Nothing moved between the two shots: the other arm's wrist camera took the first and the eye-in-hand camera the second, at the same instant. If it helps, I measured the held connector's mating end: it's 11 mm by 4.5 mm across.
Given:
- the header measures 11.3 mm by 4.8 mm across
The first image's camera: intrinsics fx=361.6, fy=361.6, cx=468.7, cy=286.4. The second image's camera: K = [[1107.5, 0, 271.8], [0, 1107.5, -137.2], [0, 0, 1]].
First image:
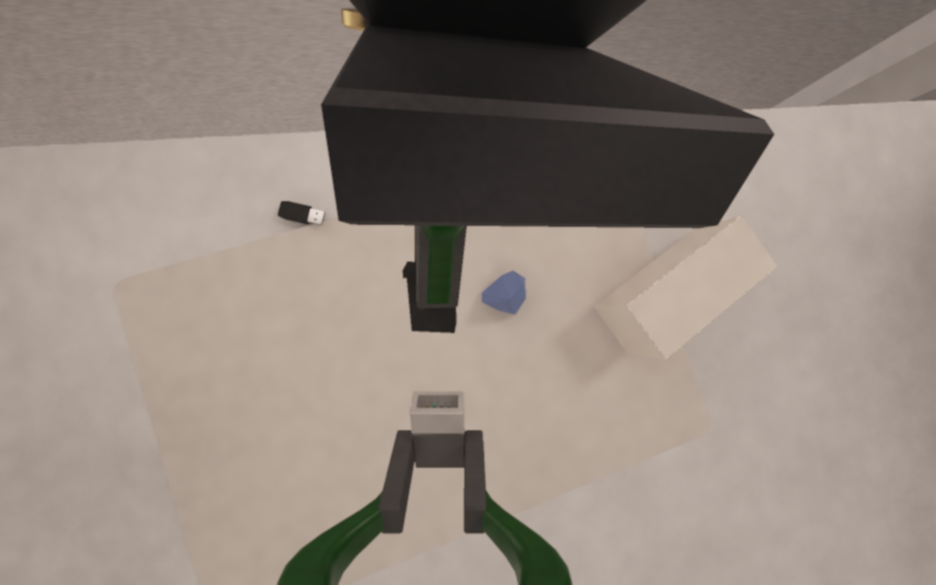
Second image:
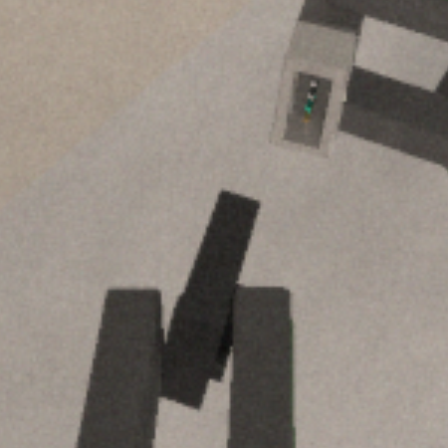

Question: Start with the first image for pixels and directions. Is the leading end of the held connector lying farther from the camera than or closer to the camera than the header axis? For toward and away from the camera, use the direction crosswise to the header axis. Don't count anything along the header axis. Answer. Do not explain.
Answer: Farther

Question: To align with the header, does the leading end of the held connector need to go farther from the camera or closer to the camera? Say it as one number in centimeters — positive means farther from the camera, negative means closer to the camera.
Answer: -0.42

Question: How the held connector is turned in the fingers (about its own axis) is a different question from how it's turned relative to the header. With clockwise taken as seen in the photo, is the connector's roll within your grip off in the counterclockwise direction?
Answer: No
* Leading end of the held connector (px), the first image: (434, 327)
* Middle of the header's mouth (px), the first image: (437, 401)
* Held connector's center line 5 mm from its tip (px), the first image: (433, 311)
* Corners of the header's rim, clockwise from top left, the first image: (418, 394), (458, 394), (458, 408), (416, 408)
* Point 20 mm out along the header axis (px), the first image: (434, 343)
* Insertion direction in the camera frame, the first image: [0.00, 0.88, 0.48]
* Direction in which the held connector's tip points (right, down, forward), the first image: [0.00, 0.88, 0.48]
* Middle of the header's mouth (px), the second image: (307, 110)
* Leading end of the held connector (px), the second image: (231, 229)
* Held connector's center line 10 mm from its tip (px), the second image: (207, 301)
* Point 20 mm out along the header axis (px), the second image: (273, 226)
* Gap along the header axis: 2.17 cm
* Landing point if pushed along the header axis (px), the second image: (274, 103)
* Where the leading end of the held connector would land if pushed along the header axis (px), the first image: (438, 390)
